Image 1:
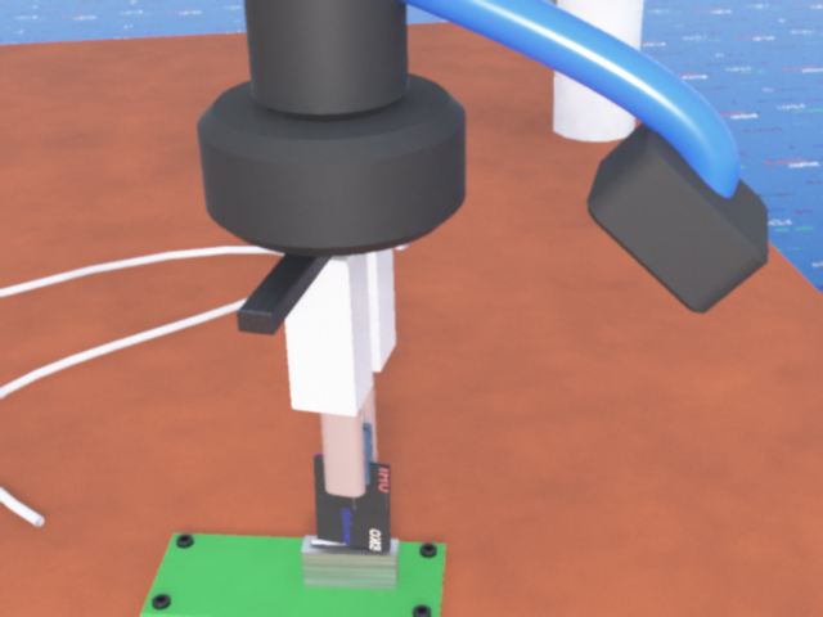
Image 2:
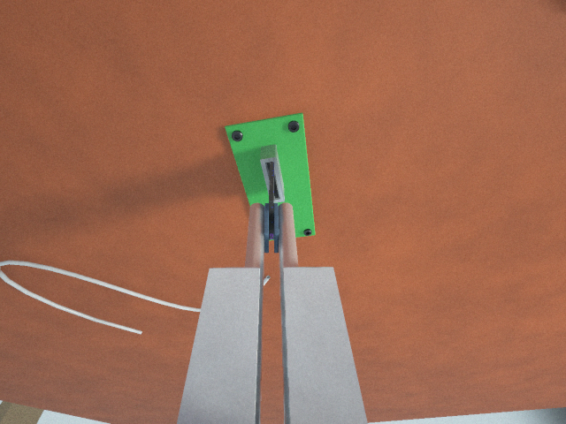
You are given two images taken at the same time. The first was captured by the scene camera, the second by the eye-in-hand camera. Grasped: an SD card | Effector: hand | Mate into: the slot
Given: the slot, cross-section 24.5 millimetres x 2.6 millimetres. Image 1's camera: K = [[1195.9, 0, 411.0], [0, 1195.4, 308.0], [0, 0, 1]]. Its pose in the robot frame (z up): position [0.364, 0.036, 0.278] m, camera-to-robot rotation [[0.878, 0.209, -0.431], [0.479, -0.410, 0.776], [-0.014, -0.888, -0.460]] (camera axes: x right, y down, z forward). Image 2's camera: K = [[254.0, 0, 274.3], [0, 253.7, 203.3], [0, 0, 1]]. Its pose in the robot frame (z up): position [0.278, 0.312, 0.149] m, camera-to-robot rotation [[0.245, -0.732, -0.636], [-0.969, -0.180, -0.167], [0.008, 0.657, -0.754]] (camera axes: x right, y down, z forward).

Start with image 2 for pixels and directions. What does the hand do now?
Twist the SD card 10° anticlockwise, as seen from its rear end. Move the SD card 0.1 cm to the right and 0.1 cm away from the viewer. Then push it straight in.
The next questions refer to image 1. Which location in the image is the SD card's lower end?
(353, 544)
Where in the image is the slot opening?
(350, 545)
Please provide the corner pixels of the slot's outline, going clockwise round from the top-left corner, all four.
(312, 541), (388, 544), (387, 549), (311, 546)
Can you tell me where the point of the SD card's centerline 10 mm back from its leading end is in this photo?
(352, 518)
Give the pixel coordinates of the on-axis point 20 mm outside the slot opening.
(347, 494)
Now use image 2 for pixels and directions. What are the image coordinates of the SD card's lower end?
(272, 180)
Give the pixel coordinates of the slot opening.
(273, 181)
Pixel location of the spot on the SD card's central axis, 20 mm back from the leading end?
(271, 204)
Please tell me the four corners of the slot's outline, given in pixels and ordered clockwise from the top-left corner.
(266, 163), (271, 162), (279, 198), (274, 199)
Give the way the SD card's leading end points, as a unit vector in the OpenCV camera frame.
[0.00, -0.65, 0.76]
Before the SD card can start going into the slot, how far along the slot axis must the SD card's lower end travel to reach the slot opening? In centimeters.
0.0 cm
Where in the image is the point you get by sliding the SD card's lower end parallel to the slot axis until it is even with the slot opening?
(272, 180)
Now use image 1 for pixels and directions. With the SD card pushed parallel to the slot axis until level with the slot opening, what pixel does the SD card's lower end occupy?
(353, 545)
